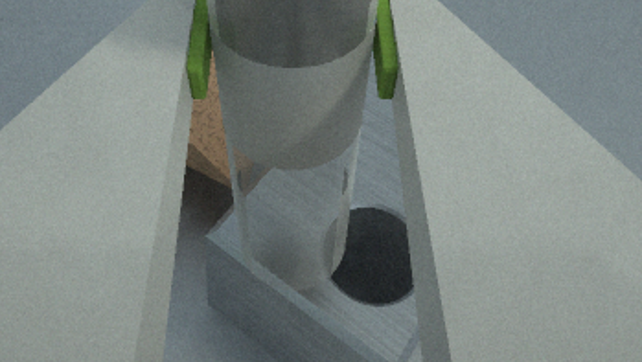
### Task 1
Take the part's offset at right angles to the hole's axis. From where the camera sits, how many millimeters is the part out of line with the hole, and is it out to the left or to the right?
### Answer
16.0 mm, to the left
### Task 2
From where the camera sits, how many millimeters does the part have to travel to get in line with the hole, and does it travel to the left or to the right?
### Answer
16.0 mm, to the right
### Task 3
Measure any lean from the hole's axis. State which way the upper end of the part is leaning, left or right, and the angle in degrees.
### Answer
Left, 5 degrees
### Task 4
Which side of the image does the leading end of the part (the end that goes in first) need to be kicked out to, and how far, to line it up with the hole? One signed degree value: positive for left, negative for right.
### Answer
5°
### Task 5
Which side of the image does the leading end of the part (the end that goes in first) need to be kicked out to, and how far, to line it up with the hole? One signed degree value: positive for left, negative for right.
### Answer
5°
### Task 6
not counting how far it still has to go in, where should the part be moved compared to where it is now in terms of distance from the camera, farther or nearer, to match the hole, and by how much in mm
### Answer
farther, 8.4 mm
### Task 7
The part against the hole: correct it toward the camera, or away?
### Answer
away
